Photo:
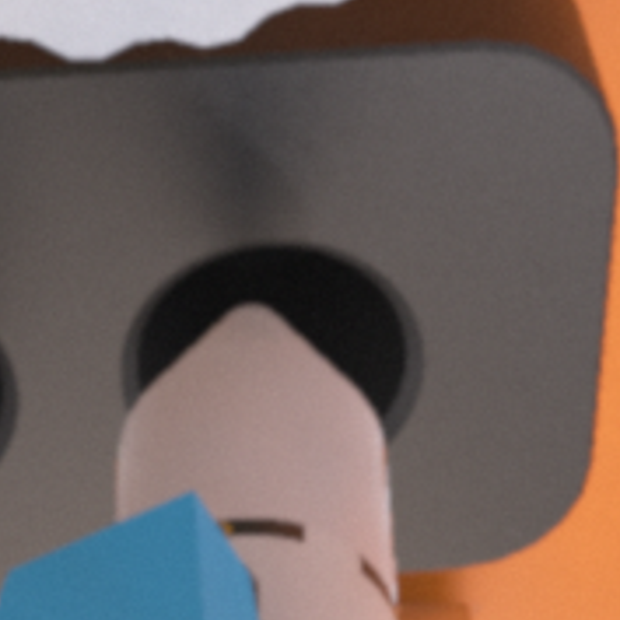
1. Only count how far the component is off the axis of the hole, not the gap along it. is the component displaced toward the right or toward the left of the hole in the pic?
toward the left
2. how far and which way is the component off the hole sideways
1.4 mm left
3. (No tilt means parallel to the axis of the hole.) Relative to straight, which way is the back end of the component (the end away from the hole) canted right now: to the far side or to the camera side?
Camera side
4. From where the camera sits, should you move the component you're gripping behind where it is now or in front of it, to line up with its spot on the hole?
Behind
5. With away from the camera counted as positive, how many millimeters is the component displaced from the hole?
-7.5 mm
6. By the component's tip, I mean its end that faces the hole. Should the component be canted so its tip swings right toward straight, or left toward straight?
Left
